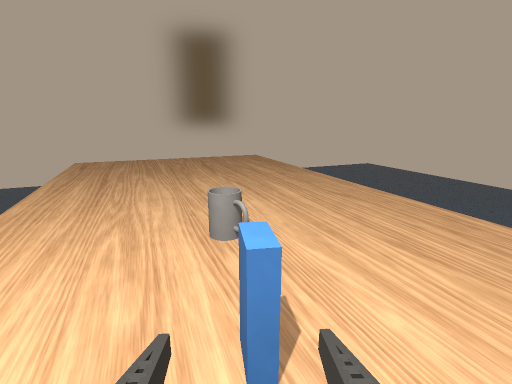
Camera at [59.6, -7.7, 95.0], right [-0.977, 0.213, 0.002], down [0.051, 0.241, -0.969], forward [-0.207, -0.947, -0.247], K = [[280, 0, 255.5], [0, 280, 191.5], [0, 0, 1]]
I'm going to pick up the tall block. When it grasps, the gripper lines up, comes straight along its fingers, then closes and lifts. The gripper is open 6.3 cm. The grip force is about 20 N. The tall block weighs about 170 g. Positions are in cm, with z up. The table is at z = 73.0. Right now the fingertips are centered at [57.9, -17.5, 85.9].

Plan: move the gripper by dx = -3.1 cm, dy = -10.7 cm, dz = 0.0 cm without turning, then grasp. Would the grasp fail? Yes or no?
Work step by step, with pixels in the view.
Open fingertips: [220, 236] and [298, 235]
Their height above the table: 12.9 cm
Way in: clear.
The fingers overlap it by 2.3 cm from their tips.
Width at the pads: 2.8 cm
Once gripped, the pads press on it head-on.
Weight: about 170 g
Center of mass: [257, 301]
The pads can hold that.
Answer: No

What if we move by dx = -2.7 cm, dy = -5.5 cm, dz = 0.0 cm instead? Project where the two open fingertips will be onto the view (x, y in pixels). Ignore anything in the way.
[222, 270] and [321, 268]

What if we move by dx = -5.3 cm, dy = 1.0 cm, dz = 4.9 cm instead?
[302, 233] and [462, 231]

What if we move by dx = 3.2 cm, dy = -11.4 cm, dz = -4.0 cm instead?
[143, 285] and [220, 284]

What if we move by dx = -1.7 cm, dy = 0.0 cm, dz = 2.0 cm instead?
[208, 297] and [358, 294]
